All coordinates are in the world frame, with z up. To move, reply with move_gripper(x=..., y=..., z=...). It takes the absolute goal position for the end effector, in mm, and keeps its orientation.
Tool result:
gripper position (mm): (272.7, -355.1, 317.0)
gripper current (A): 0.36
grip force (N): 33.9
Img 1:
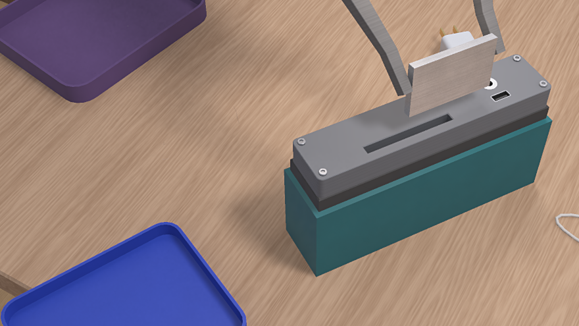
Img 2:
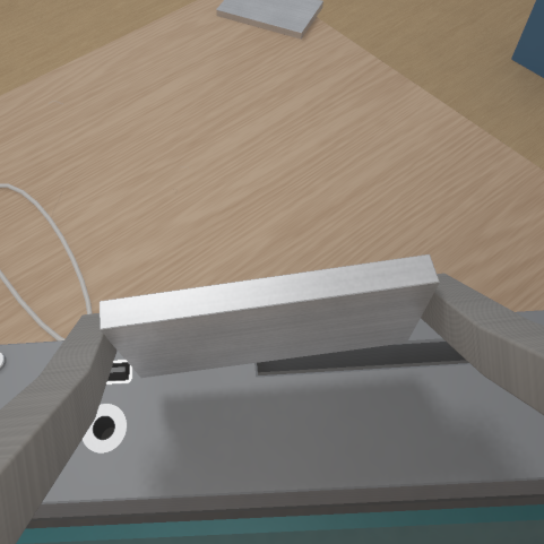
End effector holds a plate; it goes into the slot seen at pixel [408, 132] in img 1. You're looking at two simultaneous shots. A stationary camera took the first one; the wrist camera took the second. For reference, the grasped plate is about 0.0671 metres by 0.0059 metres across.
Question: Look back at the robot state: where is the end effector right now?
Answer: (272.7, -355.1, 317.0)

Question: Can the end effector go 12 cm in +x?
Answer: move_gripper(x=392.7, y=-355.1, z=317.0)

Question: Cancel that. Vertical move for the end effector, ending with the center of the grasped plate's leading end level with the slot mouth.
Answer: move_gripper(x=272.7, y=-355.1, z=301.3)

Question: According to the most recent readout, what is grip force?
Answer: 33.9 N
